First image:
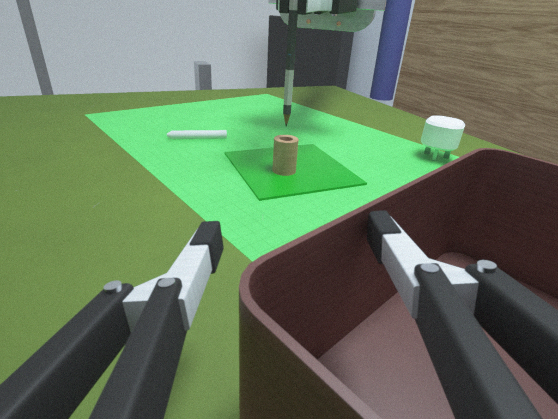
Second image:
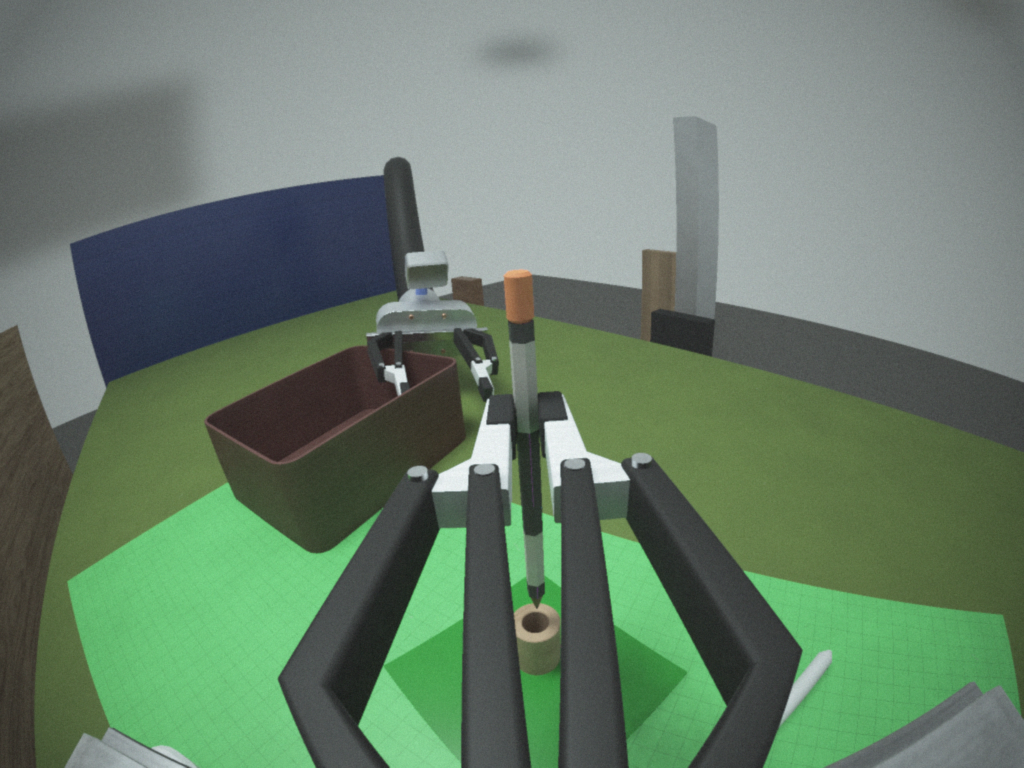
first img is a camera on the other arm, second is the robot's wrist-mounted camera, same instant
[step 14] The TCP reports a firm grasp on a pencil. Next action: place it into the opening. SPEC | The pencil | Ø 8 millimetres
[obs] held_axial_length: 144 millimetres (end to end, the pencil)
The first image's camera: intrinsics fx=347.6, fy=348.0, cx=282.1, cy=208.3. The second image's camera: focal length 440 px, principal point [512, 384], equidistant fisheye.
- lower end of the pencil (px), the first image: [286, 126]
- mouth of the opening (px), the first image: [286, 138]
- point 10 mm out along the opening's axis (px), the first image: [286, 128]
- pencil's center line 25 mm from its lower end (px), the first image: [287, 99]
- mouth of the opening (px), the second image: [535, 621]
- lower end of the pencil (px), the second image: [536, 608]
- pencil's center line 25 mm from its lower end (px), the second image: [535, 572]
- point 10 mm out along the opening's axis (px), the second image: [534, 609]
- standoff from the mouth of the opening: 1.12 cm
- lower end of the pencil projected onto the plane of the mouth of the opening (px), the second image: [537, 622]
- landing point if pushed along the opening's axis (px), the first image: [285, 138]
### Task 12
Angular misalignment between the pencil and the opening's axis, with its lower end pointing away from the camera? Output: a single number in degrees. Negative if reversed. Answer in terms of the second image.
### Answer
0
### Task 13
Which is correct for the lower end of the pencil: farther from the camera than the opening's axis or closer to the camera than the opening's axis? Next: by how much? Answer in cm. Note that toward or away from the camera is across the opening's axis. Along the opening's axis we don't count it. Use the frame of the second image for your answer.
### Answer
0.03 cm closer
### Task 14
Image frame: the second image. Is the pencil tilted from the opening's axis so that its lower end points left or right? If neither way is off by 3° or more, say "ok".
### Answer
ok
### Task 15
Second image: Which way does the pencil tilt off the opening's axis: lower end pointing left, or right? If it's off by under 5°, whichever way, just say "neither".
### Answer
neither
